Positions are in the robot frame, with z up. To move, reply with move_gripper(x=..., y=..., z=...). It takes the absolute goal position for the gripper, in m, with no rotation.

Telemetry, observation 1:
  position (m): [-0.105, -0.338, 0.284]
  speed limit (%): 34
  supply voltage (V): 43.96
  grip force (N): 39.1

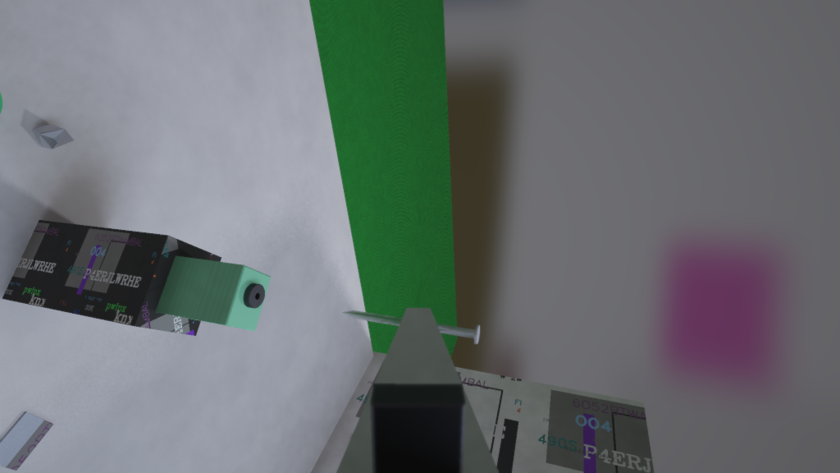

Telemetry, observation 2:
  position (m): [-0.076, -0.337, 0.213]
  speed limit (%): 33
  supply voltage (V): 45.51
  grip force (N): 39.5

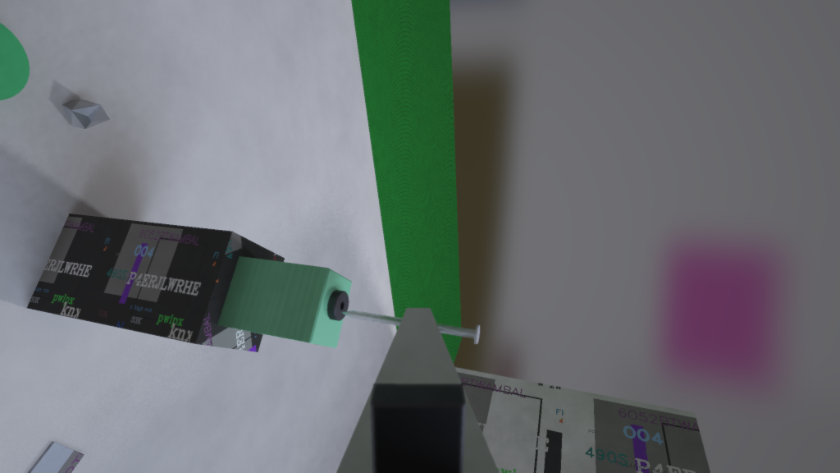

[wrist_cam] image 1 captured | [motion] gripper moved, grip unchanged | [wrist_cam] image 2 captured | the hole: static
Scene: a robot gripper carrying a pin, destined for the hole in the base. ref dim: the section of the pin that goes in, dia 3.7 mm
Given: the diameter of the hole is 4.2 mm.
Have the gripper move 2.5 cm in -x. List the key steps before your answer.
Now at [-0.076, -0.337, 0.213]
Move by [-0.025, 0.000, 0.000]
x: -0.076 - 0.025 = -0.101
y: -0.337 + 0.000 = -0.337
z: 0.213 + 0.000 = 0.213
Answer: move_gripper(x=-0.101, y=-0.337, z=0.213)

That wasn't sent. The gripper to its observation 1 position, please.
move_gripper(x=-0.105, y=-0.338, z=0.284)

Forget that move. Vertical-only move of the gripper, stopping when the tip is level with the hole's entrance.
move_gripper(x=-0.076, y=-0.337, z=0.210)
